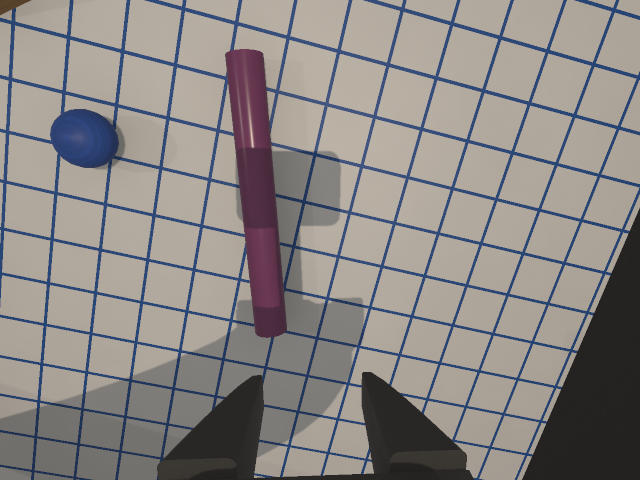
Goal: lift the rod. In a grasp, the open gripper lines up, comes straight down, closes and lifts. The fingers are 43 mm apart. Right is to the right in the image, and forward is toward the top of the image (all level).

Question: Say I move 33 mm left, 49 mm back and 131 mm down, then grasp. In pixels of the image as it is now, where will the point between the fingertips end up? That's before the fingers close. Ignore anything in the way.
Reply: [271, 343]

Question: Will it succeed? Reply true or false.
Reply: false
